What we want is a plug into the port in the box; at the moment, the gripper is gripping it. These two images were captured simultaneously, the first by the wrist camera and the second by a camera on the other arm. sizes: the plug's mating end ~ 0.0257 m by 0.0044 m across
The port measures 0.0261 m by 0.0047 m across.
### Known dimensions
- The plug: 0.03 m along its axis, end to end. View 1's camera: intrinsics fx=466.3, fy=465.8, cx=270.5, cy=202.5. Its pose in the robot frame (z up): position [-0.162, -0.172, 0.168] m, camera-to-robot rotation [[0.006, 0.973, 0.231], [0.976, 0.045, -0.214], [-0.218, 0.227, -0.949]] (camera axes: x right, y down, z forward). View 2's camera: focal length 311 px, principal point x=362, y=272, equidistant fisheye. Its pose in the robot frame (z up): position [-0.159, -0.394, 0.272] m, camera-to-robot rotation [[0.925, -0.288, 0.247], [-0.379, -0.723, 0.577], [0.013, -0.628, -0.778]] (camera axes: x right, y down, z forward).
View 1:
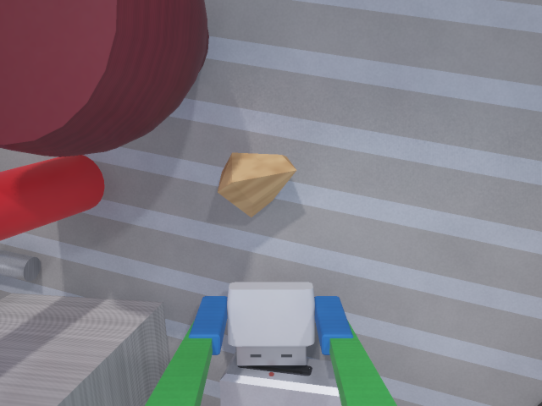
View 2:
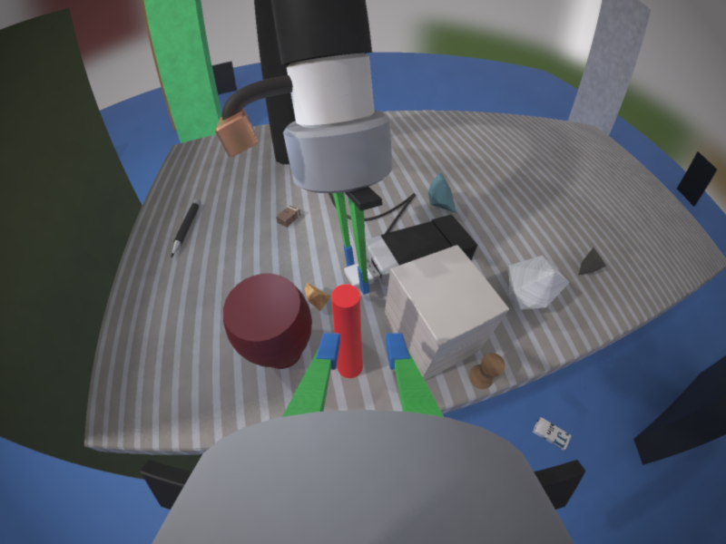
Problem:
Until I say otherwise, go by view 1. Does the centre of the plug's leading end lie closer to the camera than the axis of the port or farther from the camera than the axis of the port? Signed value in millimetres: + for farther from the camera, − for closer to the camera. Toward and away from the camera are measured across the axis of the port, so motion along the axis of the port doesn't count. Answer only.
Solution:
0
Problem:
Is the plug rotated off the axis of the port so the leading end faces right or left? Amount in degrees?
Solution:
0 degrees
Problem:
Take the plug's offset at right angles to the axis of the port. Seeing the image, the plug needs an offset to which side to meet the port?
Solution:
The right
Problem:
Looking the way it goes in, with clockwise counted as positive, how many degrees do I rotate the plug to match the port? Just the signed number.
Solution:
+13
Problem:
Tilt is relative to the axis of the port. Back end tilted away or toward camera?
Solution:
away
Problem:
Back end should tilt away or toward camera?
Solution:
toward
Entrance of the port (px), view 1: x=274, y=366
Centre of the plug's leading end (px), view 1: x=271, y=362
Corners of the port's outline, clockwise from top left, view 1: x=242, y=359, x=310, y=367, x=308, y=374, x=238, y=366
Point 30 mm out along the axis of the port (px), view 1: x=274, y=292
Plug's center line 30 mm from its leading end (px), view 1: x=270, y=286
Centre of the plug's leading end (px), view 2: x=375, y=269
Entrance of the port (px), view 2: x=376, y=268
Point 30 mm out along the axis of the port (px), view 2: x=350, y=276
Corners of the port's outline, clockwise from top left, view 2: x=371, y=258, x=381, y=275, x=381, y=278, x=371, y=260
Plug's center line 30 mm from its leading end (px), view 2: x=349, y=278
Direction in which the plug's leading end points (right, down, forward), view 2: [0.92, -0.32, 0.22]
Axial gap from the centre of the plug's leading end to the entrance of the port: 1 mm
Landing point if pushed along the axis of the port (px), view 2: x=376, y=268
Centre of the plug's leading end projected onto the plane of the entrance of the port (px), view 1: x=271, y=366
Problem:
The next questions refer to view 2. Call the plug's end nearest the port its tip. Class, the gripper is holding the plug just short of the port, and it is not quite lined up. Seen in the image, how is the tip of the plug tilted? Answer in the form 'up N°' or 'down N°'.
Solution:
up 2°
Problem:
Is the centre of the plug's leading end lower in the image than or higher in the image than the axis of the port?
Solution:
Lower
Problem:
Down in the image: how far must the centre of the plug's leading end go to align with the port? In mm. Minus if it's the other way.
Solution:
-1
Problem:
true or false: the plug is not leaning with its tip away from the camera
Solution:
true
